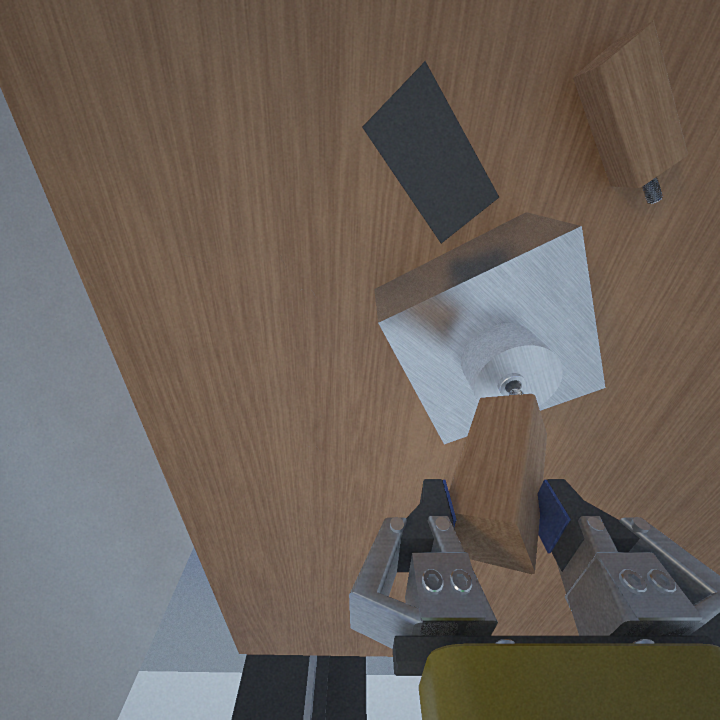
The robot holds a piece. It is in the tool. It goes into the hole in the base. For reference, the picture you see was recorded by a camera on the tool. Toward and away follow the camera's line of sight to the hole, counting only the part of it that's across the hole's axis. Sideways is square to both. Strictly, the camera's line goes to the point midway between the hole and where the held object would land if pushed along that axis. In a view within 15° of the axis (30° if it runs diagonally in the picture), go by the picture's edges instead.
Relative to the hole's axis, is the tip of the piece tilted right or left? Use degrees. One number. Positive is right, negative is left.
24
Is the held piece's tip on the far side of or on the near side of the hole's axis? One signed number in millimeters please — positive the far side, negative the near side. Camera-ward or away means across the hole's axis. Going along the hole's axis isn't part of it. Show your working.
Tip at (516, 393), hole at (513, 387)
Gap along the axis ≈ 3.1 mm
Pushed straight in, it lands at (514, 390)
Its miss has a component of 3.8 px to the far side
Scale that way ≈ 1.31 px/mm
Offset = 3.8 / 1.31 = 2.9 mm
Final answer: 2.9
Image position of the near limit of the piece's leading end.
(514, 388)
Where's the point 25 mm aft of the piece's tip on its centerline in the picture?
(511, 421)
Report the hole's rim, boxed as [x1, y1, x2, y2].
[505, 380, 521, 393]
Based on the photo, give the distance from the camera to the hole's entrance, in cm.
20.1 cm
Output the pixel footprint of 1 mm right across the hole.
1.8
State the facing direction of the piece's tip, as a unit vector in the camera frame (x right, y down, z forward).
[0.48, -0.49, 0.72]
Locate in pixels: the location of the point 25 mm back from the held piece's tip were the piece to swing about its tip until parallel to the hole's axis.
(538, 424)
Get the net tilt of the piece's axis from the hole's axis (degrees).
29 degrees
